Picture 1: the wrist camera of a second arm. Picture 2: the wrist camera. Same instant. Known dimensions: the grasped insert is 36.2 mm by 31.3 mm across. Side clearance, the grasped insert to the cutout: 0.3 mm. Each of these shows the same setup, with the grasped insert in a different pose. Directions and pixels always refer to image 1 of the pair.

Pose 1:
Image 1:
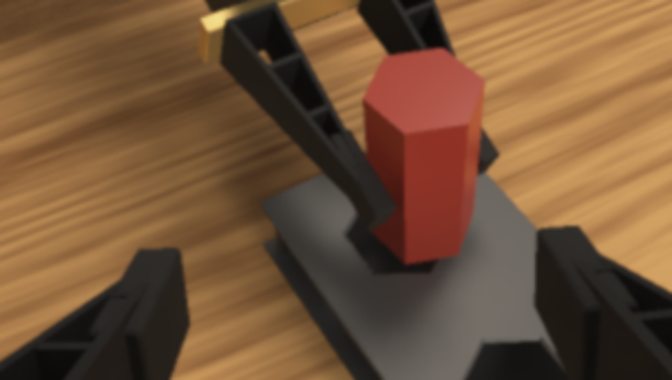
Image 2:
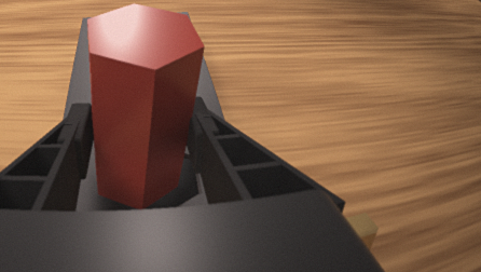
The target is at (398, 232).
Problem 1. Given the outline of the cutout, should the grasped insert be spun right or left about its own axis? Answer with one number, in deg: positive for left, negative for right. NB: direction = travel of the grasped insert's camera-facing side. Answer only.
6.7
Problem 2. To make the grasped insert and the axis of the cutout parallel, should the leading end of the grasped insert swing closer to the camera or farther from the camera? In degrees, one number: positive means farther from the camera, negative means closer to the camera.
-1.3
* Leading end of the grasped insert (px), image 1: (422, 222)
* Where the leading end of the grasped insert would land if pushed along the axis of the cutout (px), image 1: (421, 225)
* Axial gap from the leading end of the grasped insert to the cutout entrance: 2 mm

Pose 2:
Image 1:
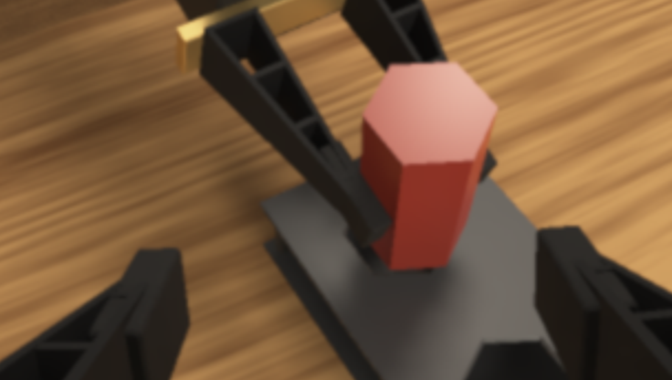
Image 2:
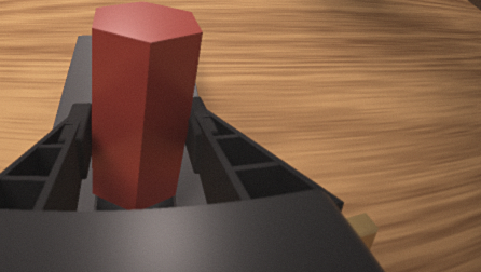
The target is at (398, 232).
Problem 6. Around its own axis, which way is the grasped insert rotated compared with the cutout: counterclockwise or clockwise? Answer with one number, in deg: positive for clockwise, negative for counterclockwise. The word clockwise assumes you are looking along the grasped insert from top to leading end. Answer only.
-2.2
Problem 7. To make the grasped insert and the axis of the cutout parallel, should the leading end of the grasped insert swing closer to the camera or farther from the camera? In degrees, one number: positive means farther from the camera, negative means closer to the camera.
-9.0
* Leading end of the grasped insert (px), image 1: (413, 224)
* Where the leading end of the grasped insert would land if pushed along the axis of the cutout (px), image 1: (409, 246)
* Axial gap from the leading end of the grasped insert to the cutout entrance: 13 mm

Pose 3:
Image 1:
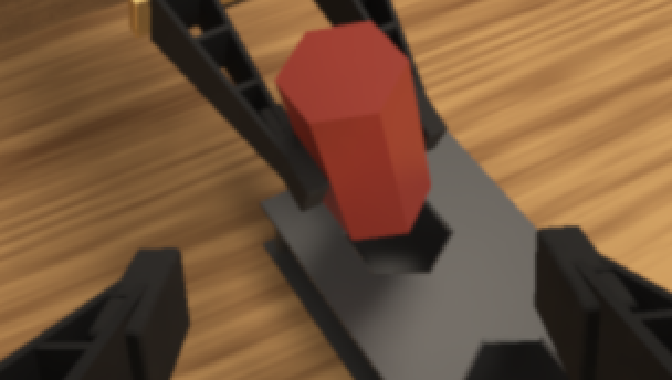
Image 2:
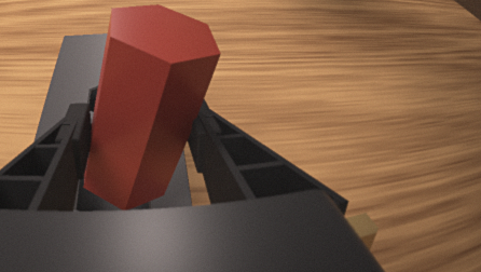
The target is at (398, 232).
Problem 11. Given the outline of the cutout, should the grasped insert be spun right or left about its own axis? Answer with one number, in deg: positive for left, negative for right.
0.7
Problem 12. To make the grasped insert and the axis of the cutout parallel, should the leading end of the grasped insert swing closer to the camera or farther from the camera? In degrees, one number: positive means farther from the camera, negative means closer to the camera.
-8.9
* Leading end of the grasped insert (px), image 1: (376, 194)
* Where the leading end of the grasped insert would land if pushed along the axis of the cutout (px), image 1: (373, 229)
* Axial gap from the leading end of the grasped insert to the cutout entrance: 20 mm

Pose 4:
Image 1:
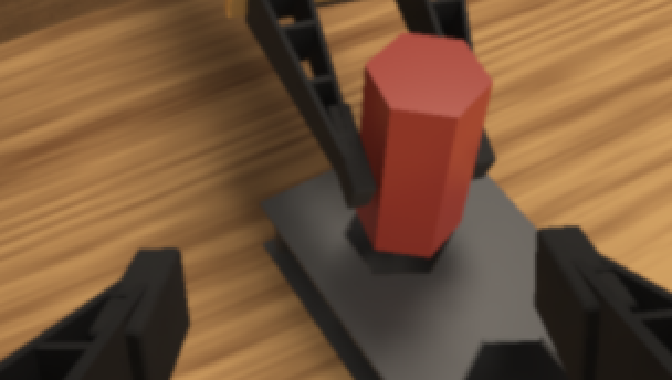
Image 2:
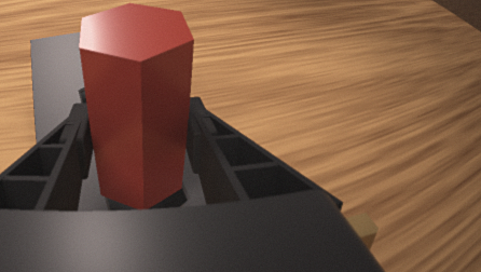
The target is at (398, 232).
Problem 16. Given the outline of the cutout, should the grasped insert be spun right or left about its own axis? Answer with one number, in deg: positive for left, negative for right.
-10.4
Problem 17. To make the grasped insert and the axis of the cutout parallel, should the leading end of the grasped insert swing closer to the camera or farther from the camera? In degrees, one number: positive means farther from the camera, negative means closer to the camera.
0.4
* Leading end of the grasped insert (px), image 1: (407, 215)
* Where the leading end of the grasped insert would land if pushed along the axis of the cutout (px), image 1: (405, 233)
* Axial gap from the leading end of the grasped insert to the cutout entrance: 10 mm

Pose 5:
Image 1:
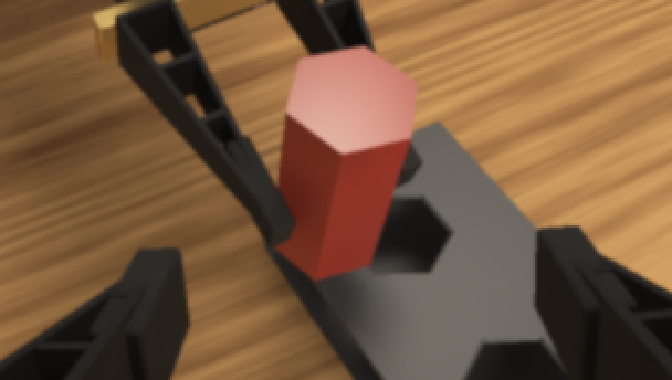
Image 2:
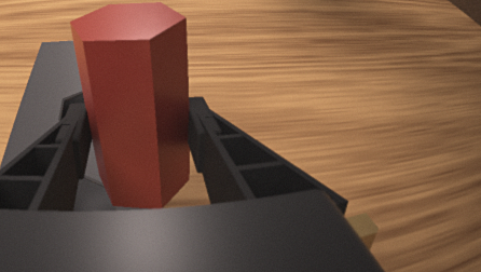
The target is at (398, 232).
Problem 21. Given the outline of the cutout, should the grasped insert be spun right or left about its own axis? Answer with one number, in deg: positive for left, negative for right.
19.4
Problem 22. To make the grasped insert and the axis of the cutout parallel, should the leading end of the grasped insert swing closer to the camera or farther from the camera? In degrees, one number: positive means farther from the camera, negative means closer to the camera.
-4.2
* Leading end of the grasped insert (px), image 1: (325, 230)
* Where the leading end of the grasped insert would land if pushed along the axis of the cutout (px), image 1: (324, 266)
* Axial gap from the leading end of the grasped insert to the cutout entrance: 21 mm
